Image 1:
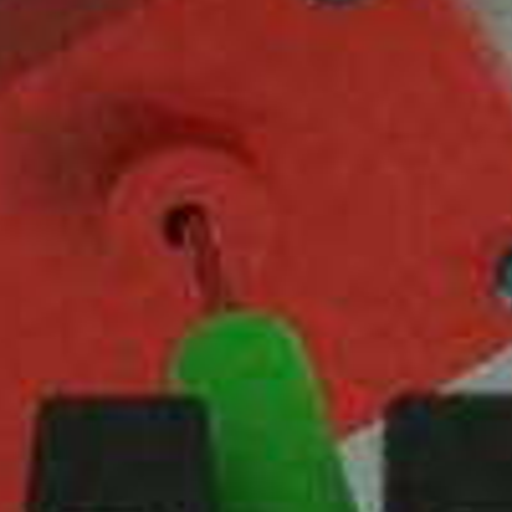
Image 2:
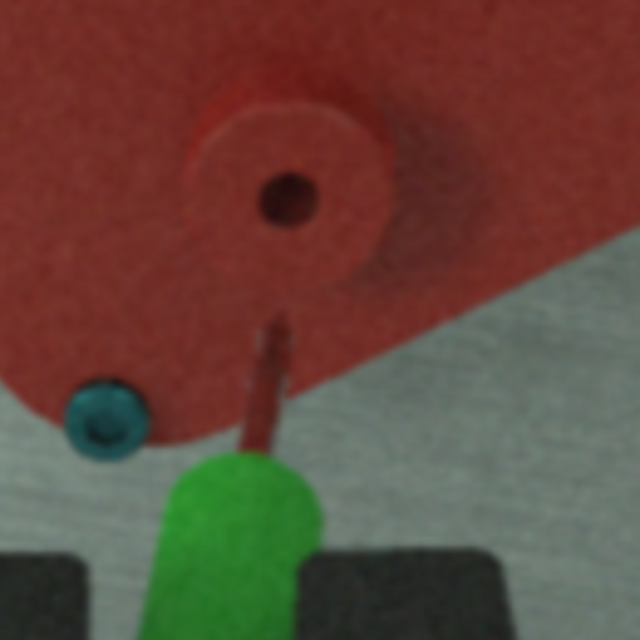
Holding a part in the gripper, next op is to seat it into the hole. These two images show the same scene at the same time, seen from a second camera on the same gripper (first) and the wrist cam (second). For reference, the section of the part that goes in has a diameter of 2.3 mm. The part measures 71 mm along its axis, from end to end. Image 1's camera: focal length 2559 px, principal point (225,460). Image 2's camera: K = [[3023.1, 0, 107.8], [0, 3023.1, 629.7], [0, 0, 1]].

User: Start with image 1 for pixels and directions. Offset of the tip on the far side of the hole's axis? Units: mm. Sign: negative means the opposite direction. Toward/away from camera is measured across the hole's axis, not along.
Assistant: -4.5
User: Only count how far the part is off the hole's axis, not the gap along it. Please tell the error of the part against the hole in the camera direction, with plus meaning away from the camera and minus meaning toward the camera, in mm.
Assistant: -4.5 mm
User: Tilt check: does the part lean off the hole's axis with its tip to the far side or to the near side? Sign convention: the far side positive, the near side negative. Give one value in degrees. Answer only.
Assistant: 1
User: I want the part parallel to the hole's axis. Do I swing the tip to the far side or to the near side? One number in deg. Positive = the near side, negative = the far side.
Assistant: 1
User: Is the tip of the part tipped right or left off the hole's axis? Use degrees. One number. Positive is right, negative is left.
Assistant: -4
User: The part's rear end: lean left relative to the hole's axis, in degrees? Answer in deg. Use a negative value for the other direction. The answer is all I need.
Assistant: -4
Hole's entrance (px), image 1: (186,227)
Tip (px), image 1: (194,212)
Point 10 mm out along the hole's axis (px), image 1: (192,286)
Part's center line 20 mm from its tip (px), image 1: (229,336)
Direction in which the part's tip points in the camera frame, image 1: [-0.13, -0.51, 0.85]
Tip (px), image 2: (280,312)
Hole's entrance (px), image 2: (289,202)
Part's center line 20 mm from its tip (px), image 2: (252,474)
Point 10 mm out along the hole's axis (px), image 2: (287,271)
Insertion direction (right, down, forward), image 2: [0.06, -0.55, 0.83]
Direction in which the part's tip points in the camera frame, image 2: [0.13, -0.56, 0.82]
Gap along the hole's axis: 6.7 mm
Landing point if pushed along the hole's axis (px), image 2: (282,265)
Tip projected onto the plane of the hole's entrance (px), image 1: (189,174)
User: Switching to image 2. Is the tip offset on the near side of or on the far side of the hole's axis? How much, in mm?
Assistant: 4.5 mm to the far side
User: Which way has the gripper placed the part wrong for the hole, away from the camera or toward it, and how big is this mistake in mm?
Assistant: Away from the camera, 4.5 mm.
